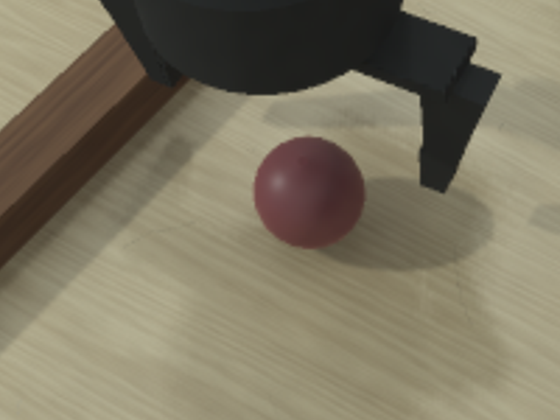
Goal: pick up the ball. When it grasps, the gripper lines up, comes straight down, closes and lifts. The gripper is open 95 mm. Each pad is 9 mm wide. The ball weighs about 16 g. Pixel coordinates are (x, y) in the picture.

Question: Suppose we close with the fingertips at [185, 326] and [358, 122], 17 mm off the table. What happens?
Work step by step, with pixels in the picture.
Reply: Way in: clear.
The fingers overlap it by 20 mm from their tips.
Width at the pads: 36 mm
Once gripped, the pads press on it about 5° from head-on.
Weight: about 16 g
Center of mass: [309, 193], 4 mm horizontally from the middle of where it's gripped
The pads can hold that.
Answer: It's held firmly, and lifts cleanly.
